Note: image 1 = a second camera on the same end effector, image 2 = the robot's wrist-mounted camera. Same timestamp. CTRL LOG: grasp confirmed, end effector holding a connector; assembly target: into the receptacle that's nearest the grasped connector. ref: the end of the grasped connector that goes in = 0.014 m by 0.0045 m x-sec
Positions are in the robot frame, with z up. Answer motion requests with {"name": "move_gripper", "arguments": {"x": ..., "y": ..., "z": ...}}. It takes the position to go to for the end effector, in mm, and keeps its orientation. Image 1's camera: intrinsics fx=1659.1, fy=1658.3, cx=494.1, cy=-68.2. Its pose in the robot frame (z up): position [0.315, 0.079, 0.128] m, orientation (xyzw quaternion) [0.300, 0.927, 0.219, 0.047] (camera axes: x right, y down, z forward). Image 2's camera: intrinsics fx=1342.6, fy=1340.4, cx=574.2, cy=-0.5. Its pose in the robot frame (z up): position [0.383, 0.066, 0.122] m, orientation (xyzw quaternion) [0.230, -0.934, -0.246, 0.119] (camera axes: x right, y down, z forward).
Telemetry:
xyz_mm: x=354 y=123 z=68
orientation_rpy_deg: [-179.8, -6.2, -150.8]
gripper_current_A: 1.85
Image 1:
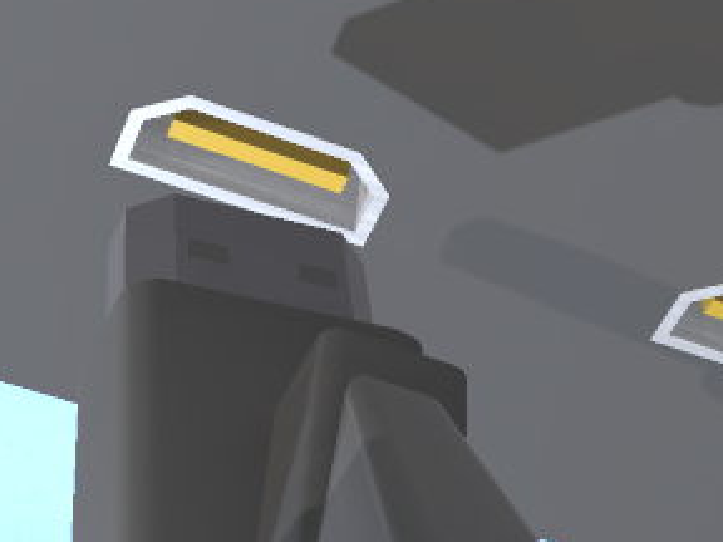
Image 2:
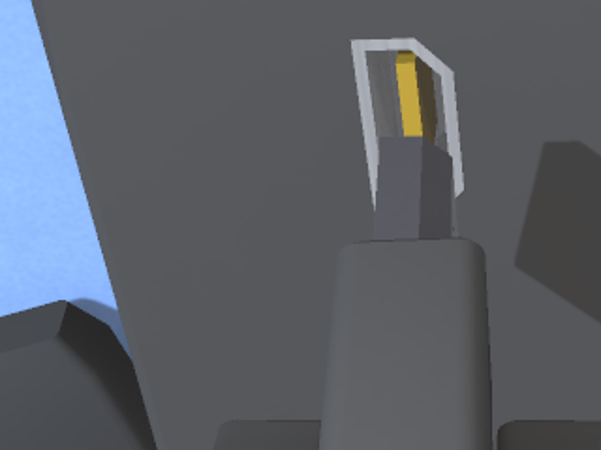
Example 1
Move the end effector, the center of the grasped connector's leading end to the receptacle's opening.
{"name": "move_gripper", "arguments": {"x": 354, "y": 124, "z": 59}}

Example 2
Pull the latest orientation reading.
[-179.8, -6.2, -150.8]
